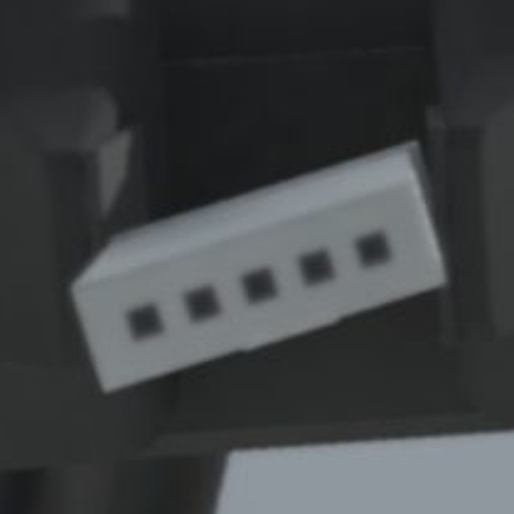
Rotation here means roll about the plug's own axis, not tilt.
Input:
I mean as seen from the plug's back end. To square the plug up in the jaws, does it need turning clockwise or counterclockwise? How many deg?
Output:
14 degrees counterclockwise

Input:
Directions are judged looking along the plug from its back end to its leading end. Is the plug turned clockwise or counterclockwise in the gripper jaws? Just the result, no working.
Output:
clockwise

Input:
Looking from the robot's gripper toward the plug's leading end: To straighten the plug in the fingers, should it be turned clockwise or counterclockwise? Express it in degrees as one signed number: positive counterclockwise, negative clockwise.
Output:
14
